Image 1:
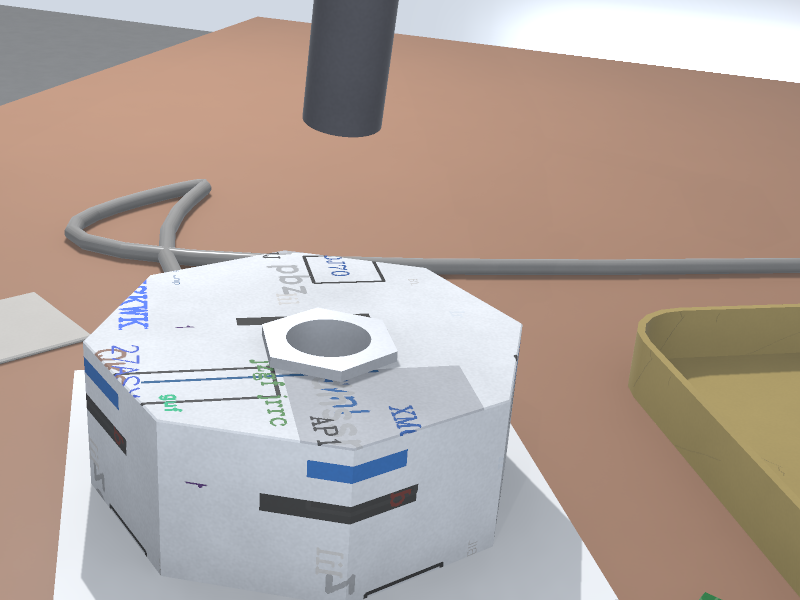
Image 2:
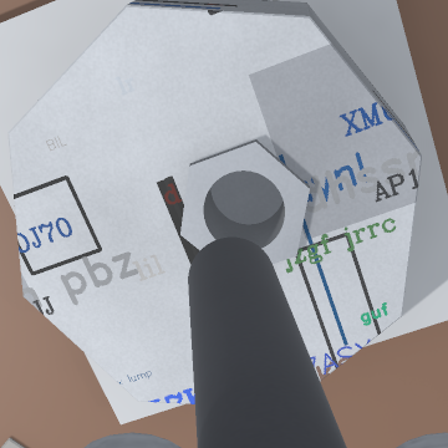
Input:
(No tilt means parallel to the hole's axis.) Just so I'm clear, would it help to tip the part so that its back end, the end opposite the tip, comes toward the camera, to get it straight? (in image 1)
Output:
No
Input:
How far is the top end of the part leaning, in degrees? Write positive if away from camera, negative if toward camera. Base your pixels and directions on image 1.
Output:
-7°
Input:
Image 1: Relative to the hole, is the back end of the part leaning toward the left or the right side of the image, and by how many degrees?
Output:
Toward the right side, 4 degrees
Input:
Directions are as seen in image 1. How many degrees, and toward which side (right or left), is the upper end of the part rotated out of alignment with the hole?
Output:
4° to the right
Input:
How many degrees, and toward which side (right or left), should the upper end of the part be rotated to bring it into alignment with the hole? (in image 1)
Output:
4° to the left
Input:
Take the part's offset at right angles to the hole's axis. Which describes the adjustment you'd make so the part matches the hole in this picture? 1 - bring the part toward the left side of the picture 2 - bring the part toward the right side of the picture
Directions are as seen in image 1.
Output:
1
